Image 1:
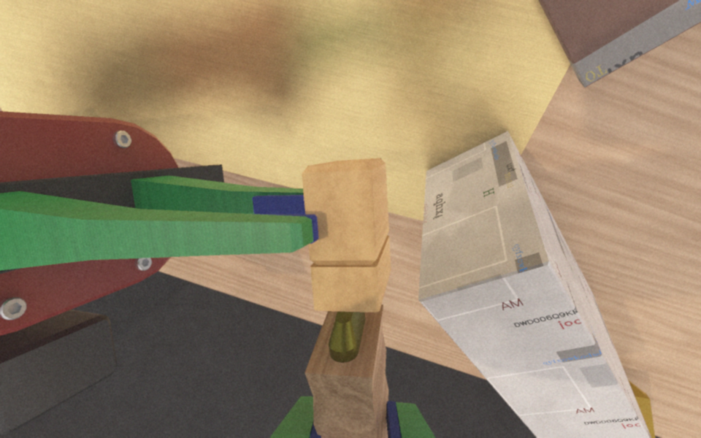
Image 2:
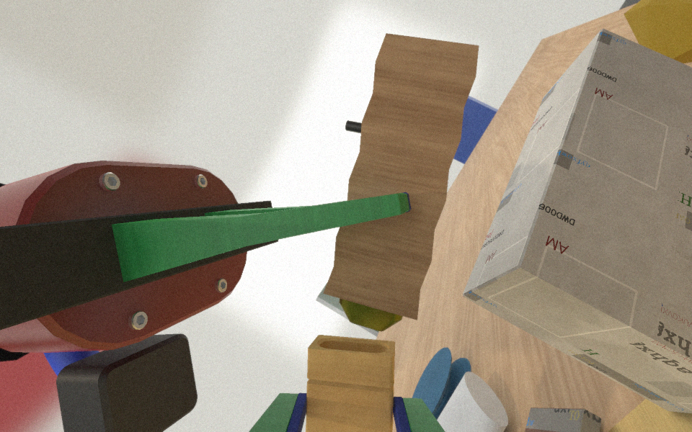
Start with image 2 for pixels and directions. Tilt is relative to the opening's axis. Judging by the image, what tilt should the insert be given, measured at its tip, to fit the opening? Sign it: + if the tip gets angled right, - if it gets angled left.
11.3°

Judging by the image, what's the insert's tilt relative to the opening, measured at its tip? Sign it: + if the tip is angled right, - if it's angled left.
-11.3°

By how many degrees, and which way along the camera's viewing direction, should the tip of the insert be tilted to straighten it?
2.9° toward the camera

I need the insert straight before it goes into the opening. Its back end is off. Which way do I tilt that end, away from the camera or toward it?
Away from the camera.

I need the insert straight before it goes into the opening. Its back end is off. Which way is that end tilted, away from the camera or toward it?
Toward the camera.

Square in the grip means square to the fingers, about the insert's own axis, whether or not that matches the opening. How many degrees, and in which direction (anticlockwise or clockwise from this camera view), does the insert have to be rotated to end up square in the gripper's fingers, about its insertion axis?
6.6°, clockwise

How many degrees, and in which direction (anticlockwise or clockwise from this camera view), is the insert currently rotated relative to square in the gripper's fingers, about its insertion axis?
6.6°, anticlockwise

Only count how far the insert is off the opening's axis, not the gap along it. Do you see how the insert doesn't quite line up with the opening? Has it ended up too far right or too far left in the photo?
It's ended up too far right.

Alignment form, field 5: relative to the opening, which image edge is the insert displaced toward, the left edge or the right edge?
Right edge

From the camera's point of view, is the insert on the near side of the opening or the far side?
The near side.

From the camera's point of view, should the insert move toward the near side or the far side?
Toward the far side.
